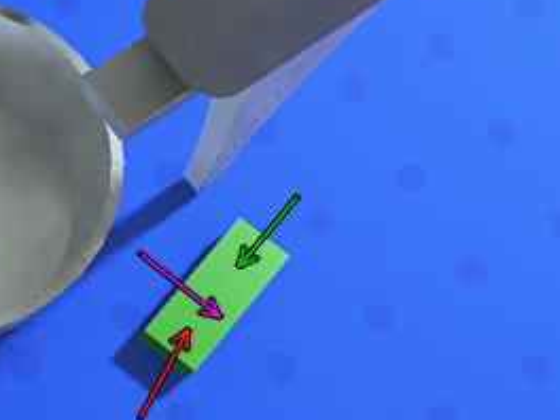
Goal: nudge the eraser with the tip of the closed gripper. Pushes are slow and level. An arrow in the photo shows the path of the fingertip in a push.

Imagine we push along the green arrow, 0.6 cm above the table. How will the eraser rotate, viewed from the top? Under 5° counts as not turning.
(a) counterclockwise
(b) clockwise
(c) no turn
c
